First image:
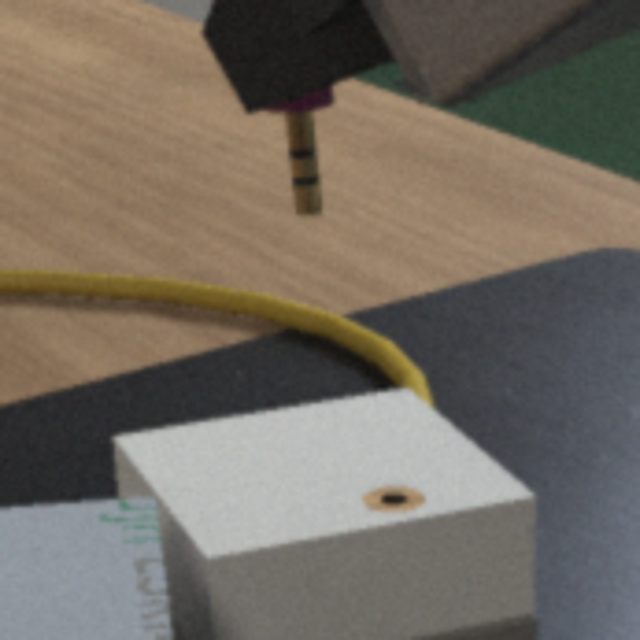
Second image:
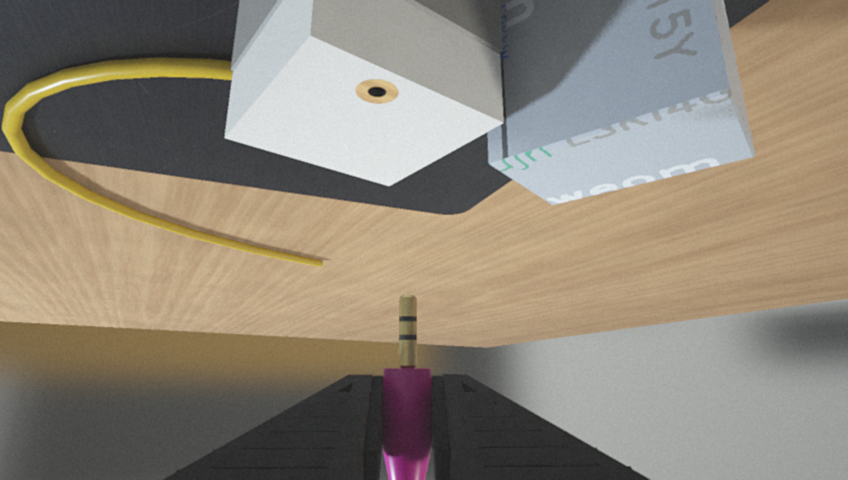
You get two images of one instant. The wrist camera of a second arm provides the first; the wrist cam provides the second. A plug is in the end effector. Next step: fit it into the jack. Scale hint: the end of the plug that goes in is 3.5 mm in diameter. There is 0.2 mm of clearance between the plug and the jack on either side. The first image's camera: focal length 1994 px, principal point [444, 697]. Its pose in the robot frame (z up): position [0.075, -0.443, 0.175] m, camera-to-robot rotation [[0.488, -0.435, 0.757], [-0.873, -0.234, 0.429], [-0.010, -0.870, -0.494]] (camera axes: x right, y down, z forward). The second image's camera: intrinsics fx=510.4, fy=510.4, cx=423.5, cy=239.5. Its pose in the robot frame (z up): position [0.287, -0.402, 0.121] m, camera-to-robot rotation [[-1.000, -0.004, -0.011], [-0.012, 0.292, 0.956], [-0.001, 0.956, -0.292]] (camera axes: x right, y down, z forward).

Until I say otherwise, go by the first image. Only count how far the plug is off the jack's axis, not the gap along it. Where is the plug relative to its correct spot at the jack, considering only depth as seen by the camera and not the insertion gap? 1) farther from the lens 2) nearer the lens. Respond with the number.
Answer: 2

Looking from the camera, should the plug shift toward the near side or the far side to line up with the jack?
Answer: Far side

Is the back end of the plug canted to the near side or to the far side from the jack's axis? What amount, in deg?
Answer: 2 deg to the far side

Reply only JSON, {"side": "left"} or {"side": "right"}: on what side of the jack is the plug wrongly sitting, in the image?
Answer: {"side": "left"}

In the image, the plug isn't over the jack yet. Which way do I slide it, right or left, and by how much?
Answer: Right, 10.1 mm
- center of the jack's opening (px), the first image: [394, 499]
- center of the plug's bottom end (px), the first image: [309, 215]
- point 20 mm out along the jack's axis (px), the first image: [390, 364]
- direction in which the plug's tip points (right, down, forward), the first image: [0.07, 0.88, 0.46]
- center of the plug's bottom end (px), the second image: [408, 295]
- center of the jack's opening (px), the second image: [377, 91]
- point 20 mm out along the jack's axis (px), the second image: [374, 181]
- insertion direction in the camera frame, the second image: [0.00, -0.96, 0.29]
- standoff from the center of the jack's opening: 41.1 mm
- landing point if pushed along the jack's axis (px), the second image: [409, 112]
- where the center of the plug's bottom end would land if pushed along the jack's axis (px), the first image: [322, 506]
